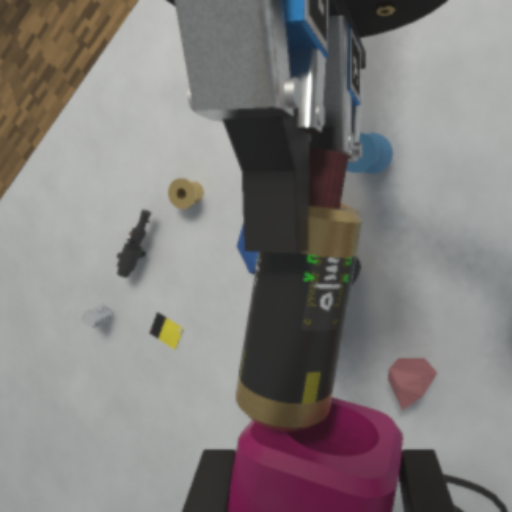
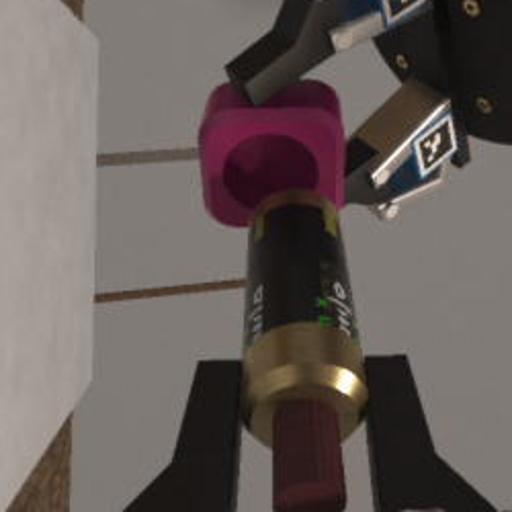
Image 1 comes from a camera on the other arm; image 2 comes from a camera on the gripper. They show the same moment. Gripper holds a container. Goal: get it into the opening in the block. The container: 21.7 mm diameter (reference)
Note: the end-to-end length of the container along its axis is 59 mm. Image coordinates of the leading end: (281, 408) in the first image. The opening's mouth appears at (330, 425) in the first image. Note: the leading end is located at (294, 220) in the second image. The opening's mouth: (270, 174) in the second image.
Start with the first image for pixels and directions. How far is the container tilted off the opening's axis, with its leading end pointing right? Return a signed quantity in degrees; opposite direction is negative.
0
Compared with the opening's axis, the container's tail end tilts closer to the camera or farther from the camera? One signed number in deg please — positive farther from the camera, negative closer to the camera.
-2
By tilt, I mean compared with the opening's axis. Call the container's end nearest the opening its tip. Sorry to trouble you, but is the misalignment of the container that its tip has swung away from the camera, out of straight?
Yes
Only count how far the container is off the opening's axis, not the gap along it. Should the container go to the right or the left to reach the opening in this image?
The right
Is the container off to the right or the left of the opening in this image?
The left
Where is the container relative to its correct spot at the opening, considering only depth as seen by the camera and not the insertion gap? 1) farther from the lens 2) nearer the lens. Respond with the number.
2
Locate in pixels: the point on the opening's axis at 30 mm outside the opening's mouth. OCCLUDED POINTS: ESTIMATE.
(351, 299)
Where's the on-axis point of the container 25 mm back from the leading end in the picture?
(299, 301)
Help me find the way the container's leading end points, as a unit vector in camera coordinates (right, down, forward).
[-0.17, 0.98, 0.05]
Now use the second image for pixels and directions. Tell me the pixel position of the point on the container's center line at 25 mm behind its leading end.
(299, 307)
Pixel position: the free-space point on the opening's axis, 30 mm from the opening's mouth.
(264, 274)
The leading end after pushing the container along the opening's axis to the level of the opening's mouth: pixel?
(294, 210)
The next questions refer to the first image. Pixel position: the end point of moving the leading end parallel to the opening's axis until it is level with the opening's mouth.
(279, 423)
